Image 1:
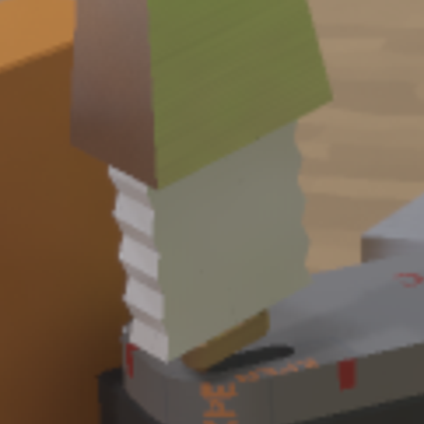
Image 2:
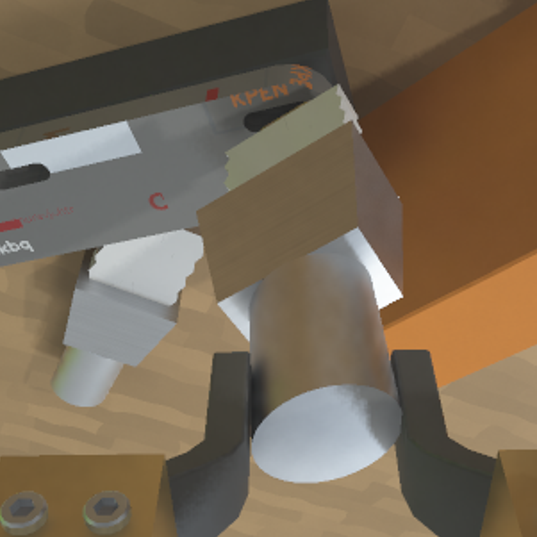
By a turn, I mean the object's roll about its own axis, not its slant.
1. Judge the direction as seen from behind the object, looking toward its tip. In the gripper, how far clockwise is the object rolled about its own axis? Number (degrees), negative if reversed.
-31
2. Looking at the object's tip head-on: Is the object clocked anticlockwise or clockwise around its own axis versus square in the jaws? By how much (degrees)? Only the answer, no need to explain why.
clockwise, 31°
